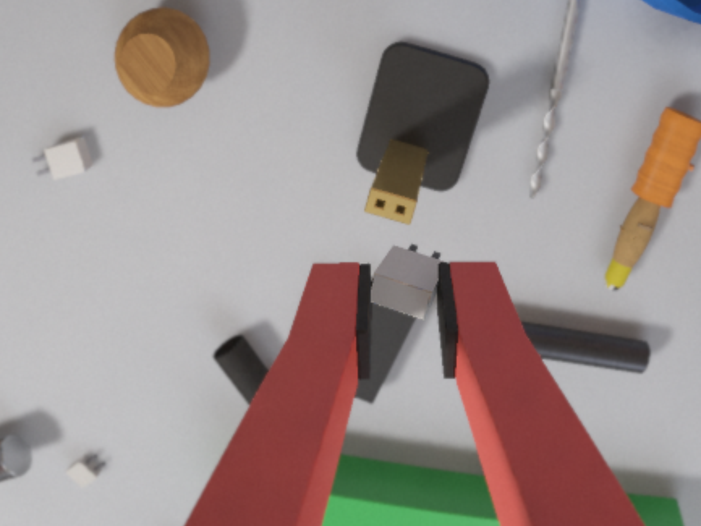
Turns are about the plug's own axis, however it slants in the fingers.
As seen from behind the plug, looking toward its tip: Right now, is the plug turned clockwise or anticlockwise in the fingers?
clockwise

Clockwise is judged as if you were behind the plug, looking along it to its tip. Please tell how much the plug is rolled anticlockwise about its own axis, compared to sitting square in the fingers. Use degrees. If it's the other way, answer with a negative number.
-14

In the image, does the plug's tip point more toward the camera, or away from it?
away

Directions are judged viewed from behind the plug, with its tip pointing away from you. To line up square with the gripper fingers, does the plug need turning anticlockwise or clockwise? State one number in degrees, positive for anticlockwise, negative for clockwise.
14

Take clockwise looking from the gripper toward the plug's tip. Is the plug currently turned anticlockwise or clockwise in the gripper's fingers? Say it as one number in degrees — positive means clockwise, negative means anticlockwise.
14
